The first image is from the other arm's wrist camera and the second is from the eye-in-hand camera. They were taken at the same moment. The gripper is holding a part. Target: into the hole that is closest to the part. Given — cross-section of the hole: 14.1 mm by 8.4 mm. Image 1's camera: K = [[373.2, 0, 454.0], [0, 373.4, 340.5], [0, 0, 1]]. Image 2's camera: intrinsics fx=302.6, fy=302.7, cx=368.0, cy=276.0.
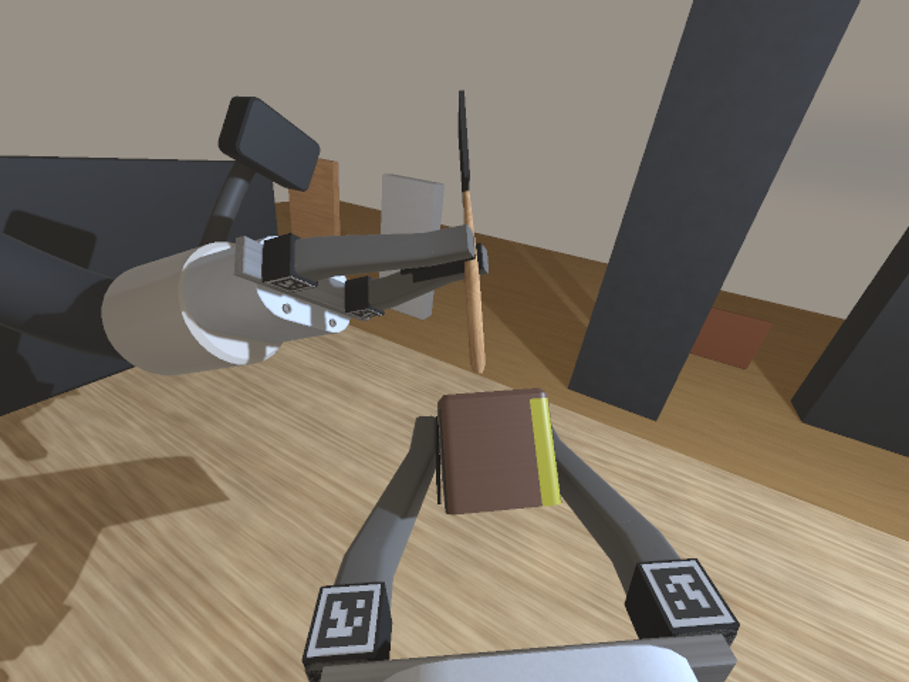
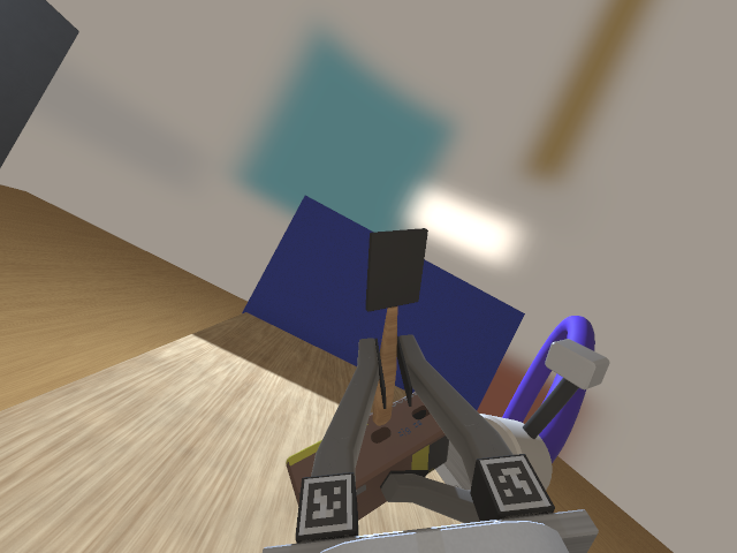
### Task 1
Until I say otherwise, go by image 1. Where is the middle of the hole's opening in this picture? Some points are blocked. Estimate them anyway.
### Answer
(480, 399)
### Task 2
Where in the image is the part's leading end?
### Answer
(478, 372)
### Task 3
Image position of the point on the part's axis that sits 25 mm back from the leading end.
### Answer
(474, 317)
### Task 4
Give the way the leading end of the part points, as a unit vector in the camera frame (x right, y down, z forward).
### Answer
[0.06, 0.99, -0.09]
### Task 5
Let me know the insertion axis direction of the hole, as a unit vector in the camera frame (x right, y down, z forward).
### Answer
[0.08, 0.97, -0.21]
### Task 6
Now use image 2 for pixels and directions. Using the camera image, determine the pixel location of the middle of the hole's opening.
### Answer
(380, 434)
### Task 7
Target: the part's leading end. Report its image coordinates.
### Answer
(381, 422)
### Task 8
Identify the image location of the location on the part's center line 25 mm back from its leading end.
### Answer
(384, 392)
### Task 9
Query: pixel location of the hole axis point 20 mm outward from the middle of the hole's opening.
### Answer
(379, 413)
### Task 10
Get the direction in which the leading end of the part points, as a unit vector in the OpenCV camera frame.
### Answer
[-0.05, 0.91, 0.40]
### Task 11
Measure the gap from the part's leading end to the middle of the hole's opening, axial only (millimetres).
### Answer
12 mm
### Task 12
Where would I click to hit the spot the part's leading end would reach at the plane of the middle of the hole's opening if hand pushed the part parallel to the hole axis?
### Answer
(381, 434)
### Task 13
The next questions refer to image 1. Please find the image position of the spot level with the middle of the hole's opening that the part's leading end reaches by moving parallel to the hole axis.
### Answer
(480, 399)
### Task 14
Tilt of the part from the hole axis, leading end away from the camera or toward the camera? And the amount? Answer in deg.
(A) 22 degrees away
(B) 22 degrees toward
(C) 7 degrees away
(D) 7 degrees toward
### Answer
C
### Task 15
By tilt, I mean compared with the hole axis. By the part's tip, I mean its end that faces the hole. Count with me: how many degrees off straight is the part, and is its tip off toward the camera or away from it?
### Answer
7 degrees, away from the camera.
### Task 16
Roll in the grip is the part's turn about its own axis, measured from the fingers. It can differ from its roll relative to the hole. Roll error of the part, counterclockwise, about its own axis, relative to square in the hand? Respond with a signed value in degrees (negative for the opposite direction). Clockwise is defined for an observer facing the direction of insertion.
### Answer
21
